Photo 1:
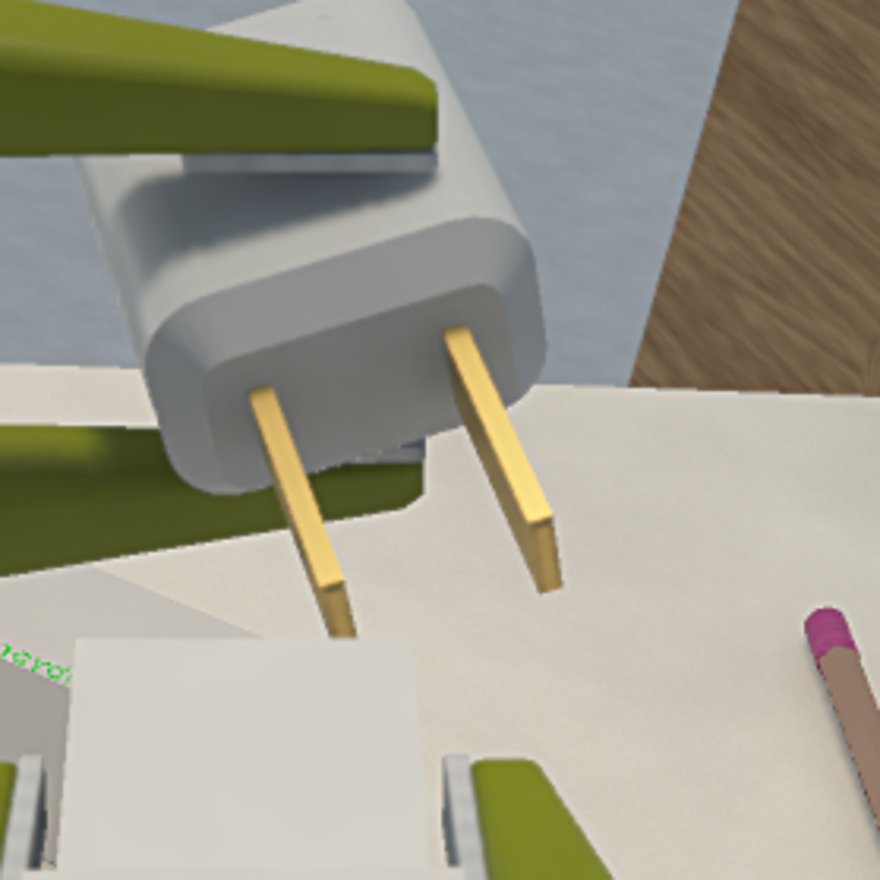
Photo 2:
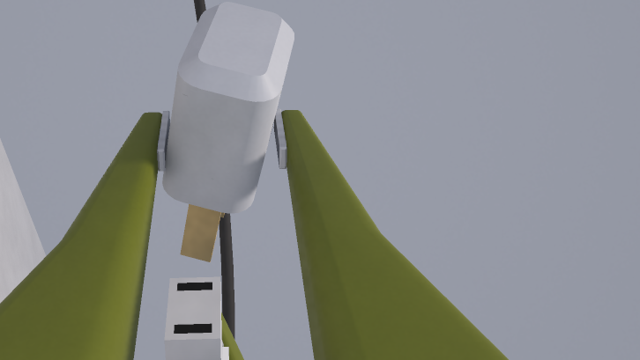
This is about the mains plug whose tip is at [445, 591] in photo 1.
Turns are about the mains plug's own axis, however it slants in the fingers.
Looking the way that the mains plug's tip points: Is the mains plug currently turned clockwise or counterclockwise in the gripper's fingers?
Clockwise
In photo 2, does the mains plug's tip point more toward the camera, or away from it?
Away
